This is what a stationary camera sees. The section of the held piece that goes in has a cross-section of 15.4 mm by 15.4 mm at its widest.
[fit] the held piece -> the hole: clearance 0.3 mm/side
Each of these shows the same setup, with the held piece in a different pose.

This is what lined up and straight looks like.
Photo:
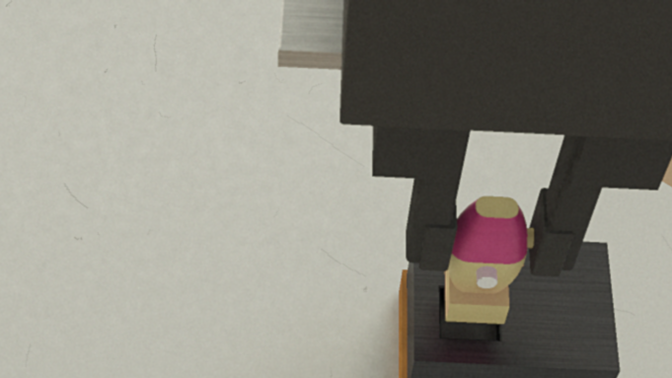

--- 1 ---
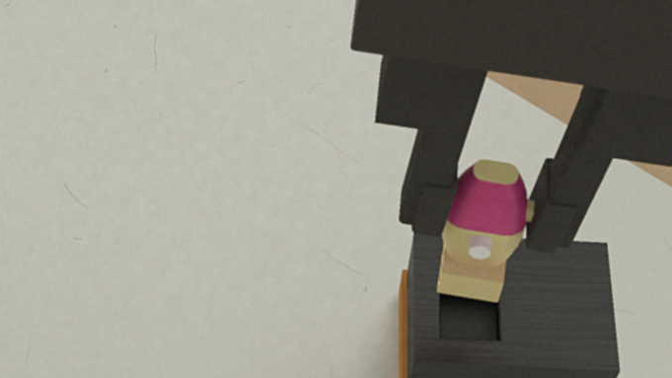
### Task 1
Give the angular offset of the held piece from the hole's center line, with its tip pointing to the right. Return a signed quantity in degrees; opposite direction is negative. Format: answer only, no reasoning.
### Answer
0

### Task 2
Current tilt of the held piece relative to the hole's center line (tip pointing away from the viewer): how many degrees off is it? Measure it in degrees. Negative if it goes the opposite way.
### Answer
-1

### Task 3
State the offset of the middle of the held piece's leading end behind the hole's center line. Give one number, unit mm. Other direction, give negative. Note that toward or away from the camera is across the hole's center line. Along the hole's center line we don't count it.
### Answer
-4

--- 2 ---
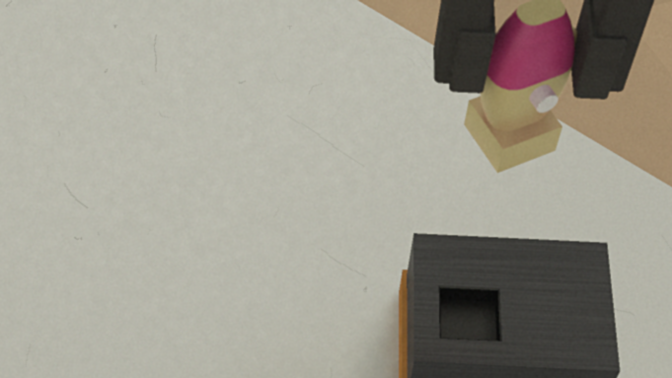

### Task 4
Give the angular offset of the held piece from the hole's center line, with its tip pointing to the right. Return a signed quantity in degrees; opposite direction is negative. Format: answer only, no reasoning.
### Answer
0

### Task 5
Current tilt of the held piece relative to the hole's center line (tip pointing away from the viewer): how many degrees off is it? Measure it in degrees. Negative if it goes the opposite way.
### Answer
0

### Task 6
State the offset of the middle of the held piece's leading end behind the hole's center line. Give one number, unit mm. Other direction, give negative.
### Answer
+6

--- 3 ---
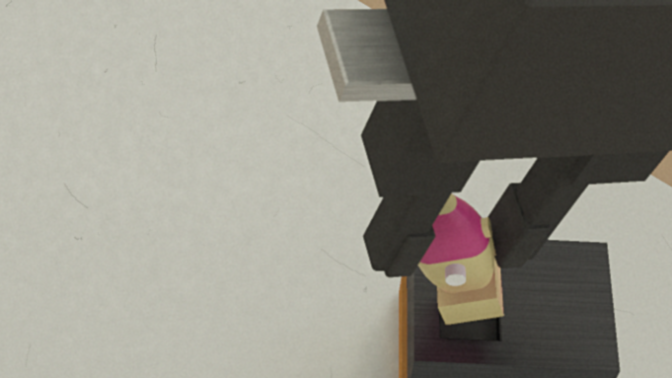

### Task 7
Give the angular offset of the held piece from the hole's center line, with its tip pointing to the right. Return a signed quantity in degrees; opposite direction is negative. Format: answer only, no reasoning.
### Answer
+20

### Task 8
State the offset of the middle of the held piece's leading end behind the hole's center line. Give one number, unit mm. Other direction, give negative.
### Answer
0

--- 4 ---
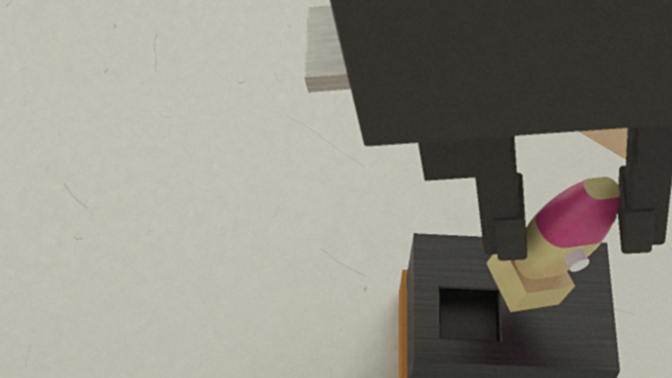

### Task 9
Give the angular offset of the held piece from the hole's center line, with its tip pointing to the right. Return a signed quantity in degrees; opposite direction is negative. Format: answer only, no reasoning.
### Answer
-16

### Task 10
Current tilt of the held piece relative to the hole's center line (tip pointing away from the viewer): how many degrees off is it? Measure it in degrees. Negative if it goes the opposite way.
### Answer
-9

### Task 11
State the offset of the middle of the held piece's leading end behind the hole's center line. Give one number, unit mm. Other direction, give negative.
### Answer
+4

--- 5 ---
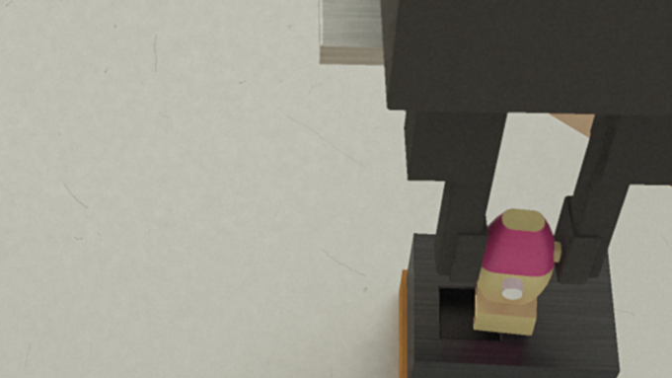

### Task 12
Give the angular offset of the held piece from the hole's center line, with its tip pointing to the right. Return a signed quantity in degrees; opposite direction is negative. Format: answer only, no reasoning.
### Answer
+2

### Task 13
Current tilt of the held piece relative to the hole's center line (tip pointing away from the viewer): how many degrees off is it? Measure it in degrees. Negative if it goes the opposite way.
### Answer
+1

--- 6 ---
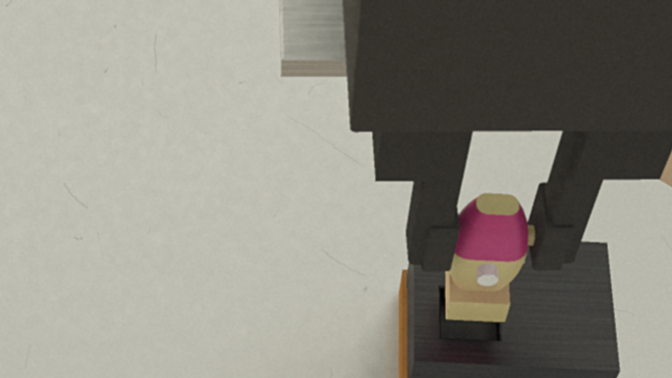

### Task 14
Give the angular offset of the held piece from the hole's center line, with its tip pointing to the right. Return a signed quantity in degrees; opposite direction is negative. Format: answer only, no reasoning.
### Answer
0

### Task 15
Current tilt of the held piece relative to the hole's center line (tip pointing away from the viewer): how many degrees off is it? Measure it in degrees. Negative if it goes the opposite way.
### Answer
0

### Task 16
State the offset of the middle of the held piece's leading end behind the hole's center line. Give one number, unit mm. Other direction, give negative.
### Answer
0

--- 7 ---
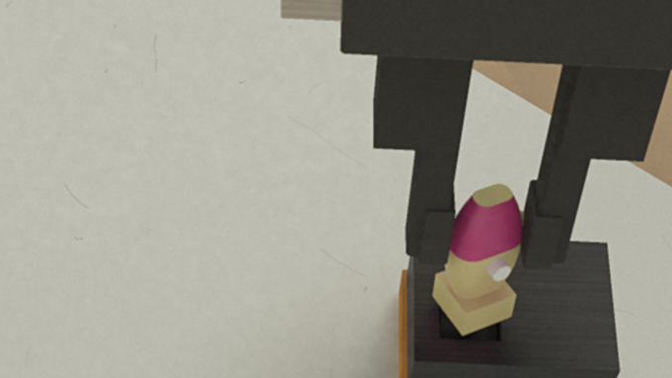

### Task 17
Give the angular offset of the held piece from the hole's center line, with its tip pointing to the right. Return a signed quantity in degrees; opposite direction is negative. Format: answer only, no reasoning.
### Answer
+2

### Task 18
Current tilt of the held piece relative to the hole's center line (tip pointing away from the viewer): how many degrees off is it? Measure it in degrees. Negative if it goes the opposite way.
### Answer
-10

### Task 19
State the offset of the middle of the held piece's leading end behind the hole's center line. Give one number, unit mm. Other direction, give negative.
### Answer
0
